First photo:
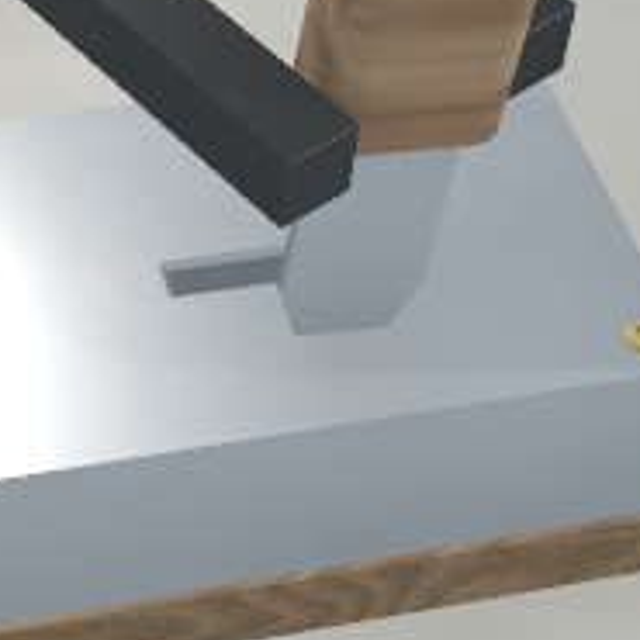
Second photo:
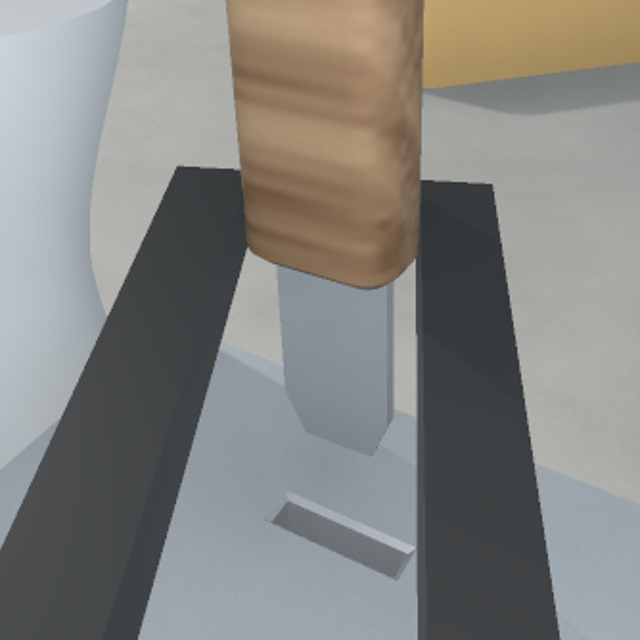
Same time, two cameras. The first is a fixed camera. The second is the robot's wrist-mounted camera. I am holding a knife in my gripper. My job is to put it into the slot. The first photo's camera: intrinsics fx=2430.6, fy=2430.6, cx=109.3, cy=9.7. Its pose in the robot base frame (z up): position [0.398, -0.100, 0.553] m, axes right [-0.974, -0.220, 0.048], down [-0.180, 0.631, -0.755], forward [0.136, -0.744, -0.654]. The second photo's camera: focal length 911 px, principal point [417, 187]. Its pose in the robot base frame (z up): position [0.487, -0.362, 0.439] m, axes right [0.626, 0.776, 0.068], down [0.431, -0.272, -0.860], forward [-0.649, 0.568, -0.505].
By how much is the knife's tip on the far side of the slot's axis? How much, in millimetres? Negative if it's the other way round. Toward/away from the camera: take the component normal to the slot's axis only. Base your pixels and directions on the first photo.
-10
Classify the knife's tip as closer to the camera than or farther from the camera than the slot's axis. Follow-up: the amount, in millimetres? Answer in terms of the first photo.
closer, 10 mm
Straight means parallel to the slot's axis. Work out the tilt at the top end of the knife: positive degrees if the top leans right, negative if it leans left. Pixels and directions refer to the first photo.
+3.2°
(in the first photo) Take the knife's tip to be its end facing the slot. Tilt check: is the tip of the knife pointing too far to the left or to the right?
left
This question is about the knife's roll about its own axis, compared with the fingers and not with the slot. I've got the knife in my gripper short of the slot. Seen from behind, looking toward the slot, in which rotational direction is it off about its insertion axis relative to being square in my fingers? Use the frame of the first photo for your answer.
Clockwise
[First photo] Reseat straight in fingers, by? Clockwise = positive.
-25.6°
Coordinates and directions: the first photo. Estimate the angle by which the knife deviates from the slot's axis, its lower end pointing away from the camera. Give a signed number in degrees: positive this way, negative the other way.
-1.2
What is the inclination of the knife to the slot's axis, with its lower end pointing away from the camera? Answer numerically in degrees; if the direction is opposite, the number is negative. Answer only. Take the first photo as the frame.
-1.2
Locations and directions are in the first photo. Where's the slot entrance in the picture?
[247, 268]
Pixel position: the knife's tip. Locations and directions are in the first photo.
[339, 328]
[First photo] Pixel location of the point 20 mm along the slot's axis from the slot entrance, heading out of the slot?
[262, 153]
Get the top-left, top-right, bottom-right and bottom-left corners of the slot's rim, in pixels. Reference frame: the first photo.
[166, 266], [318, 244], [328, 269], [175, 291]
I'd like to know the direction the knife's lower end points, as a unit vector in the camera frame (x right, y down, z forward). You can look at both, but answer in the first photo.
[-0.11, 0.76, 0.64]
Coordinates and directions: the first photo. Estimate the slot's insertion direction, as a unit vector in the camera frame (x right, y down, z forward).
[-0.05, 0.75, 0.65]
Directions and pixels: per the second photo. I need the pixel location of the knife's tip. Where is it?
[339, 442]
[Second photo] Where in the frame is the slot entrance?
[339, 533]
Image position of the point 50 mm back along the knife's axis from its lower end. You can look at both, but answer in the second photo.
[330, 158]
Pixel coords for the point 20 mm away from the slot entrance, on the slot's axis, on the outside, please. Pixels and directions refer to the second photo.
[343, 432]
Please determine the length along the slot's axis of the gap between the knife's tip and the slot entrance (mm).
2 mm
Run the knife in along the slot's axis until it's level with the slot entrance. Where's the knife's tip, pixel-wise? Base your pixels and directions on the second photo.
[339, 451]
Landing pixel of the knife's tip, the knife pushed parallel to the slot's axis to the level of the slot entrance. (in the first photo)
[337, 339]
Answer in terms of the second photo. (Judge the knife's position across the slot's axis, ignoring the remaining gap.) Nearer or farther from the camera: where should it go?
nearer
